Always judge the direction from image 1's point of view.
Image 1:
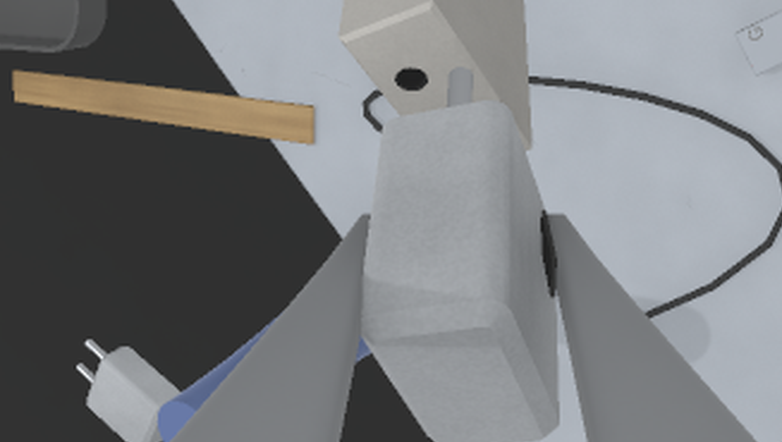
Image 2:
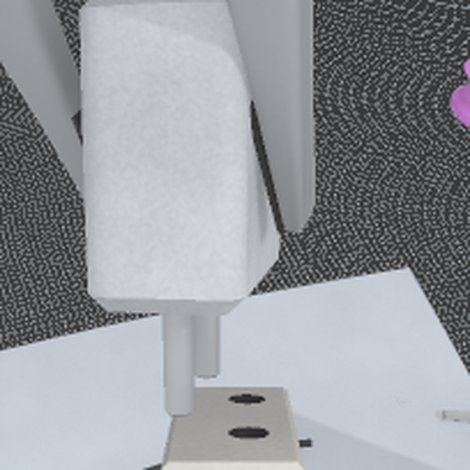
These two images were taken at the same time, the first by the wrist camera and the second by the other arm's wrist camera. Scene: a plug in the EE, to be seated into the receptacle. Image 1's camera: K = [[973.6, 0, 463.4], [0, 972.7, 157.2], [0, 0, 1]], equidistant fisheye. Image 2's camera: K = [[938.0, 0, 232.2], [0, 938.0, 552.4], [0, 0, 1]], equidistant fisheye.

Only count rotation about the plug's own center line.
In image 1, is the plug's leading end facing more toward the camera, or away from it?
away

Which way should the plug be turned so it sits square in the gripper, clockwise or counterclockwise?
clockwise
